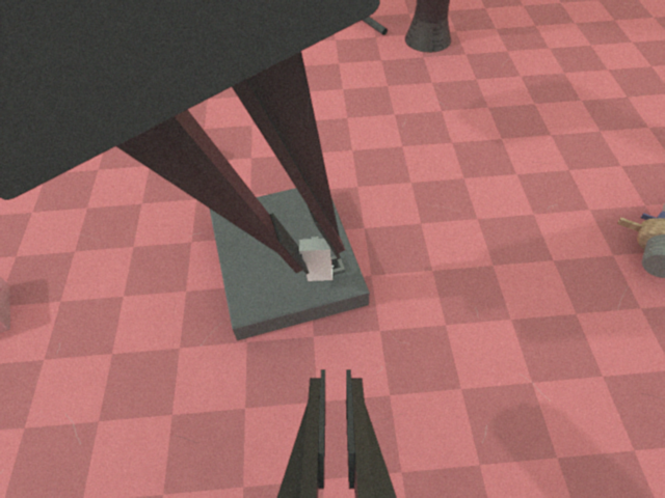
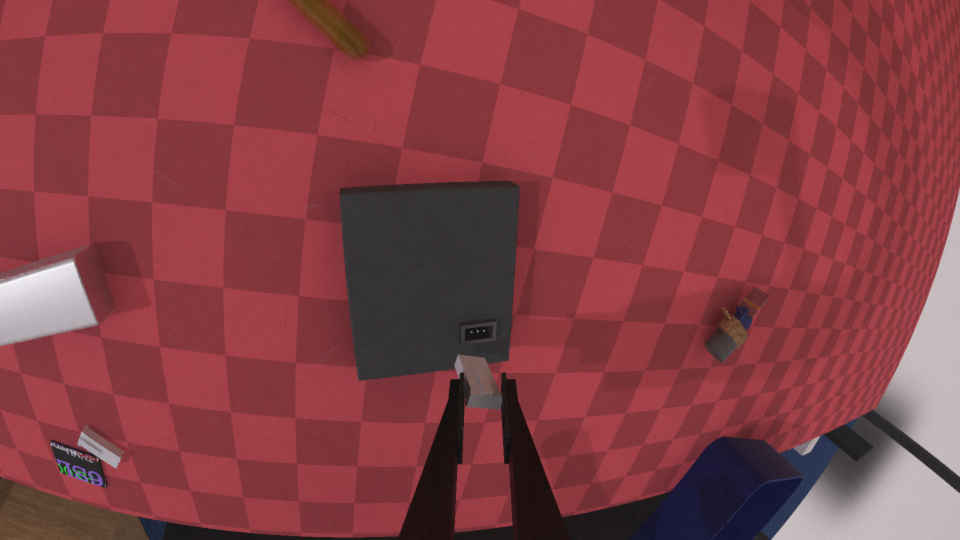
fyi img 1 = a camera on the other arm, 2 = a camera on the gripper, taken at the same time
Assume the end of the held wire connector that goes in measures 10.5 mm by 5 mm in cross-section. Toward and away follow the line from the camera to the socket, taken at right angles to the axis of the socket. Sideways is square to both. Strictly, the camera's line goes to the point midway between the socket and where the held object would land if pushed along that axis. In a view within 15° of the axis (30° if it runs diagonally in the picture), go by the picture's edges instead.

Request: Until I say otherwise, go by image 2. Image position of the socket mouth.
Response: x=478, y=333
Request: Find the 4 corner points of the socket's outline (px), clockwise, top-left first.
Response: x=464, y=328, x=493, y=325, x=492, y=337, x=464, y=341
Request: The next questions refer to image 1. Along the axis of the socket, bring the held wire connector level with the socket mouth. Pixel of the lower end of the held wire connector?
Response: x=320, y=283
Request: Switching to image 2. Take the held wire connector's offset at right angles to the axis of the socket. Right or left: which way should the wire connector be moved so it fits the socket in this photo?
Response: right
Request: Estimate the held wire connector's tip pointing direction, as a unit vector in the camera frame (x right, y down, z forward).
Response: [-0.24, -0.39, 0.89]
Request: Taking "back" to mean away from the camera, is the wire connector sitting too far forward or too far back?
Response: too far back
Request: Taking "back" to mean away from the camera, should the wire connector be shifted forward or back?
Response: forward
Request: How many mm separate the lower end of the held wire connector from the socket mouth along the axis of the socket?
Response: 6 mm
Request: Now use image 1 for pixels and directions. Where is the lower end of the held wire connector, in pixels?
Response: x=320, y=275
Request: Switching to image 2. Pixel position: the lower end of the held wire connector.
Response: x=469, y=361
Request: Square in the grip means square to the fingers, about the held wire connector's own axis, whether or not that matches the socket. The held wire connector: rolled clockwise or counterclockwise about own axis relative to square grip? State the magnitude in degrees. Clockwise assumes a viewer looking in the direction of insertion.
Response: 18° clockwise
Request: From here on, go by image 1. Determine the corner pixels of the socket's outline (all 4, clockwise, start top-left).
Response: x=313, y=263, x=337, y=258, x=340, y=267, x=317, y=273
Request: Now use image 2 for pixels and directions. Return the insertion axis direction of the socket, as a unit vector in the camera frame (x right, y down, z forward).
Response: [-0.29, -0.36, 0.88]
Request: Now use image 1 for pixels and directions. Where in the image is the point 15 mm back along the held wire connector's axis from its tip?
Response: x=316, y=256
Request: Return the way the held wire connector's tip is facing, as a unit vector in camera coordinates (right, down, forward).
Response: [0.07, 0.56, 0.82]
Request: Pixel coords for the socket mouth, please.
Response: x=327, y=265
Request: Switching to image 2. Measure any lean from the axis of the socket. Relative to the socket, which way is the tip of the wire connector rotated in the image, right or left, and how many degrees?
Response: Right, 3 degrees
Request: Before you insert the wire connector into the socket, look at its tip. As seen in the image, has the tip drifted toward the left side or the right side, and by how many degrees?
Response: The right side, 3 degrees
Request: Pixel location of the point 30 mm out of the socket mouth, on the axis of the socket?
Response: x=506, y=378
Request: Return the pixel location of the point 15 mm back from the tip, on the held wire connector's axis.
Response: x=479, y=385
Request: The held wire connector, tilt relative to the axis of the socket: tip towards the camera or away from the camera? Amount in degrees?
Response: 0°
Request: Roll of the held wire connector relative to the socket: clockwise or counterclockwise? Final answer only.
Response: Clockwise
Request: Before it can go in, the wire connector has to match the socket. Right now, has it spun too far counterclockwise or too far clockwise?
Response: clockwise
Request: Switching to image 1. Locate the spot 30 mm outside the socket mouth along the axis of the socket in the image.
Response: x=324, y=223
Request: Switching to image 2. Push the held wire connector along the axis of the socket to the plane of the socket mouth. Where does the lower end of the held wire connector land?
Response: x=465, y=353
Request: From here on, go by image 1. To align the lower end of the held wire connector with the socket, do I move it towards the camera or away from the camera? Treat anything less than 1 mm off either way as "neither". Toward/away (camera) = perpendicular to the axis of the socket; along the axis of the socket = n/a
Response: Away
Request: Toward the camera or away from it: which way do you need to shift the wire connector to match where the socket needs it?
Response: Away
